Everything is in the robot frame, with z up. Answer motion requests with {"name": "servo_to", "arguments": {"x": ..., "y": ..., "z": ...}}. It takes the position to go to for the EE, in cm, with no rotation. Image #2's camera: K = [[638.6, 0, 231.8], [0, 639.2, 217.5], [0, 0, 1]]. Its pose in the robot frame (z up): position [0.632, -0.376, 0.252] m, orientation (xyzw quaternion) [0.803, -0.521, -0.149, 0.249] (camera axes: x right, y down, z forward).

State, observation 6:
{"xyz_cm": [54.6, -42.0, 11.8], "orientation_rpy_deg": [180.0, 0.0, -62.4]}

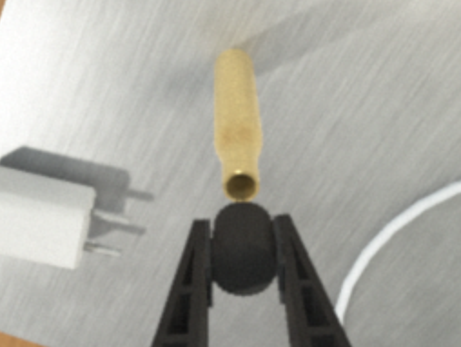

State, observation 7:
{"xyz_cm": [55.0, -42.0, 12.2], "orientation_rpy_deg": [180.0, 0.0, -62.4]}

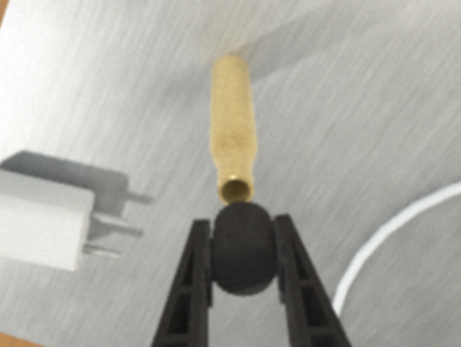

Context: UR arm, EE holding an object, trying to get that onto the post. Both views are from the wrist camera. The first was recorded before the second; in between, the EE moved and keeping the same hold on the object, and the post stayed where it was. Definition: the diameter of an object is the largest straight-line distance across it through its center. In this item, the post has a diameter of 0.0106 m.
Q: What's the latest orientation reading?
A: [180.0, 0.0, -62.4]
